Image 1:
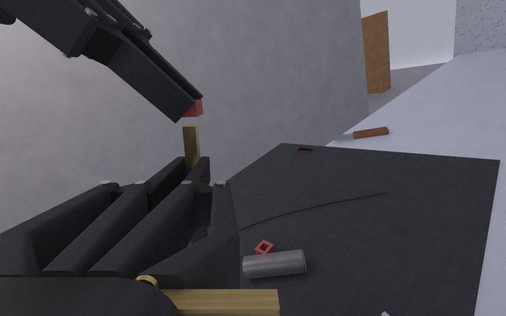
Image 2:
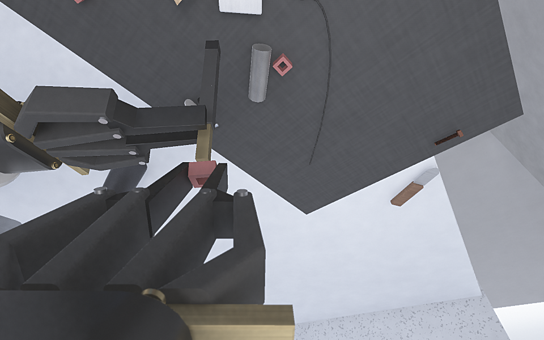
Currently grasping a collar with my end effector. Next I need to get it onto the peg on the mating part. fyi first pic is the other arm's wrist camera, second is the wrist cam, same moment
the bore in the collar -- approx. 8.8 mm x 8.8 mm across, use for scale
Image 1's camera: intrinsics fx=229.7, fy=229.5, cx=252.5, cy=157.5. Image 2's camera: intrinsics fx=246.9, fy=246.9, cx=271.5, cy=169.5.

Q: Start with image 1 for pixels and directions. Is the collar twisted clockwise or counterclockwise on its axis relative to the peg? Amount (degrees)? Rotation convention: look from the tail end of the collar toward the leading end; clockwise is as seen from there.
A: 1° clockwise

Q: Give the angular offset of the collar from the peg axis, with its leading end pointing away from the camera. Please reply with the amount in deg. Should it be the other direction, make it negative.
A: -4

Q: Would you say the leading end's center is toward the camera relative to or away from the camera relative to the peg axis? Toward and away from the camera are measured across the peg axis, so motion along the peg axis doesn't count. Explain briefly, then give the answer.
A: Image 1: leading end at (188, 116), peg at (190, 125)
Image 2: leading end at (204, 167), peg at (202, 161)
Let g be the gap along the axis, d the offset away from image 1's camera, and s the offset to the right in image 1
s ≈ -0.9 mm
In image 1 it looks 5.8 mm out along the axis: 0.98 g + 0.19 d = 5.8
In image 2 it looks 1.6 mm across the axis (right is positive): 0.86 d + 0.5 s = 1.6
Solving: g = 5.5 mm, d = 2.4 mm
Answer: Away
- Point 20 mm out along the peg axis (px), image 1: (187, 92)
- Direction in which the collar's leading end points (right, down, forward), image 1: [0.05, 0.96, 0.28]
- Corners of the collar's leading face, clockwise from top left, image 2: (188, 162), (215, 159), (219, 173), (195, 175)
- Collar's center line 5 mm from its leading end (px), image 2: (204, 174)
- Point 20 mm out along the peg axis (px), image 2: (200, 190)
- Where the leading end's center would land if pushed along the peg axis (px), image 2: (205, 160)
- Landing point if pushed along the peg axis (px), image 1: (188, 124)
